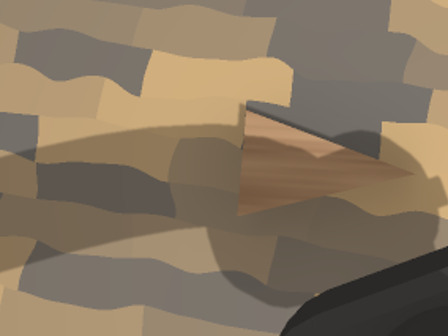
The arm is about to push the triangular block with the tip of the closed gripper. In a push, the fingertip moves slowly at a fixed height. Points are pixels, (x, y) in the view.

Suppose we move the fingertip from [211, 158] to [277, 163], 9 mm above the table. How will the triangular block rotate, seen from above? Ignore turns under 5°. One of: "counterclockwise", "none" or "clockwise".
none
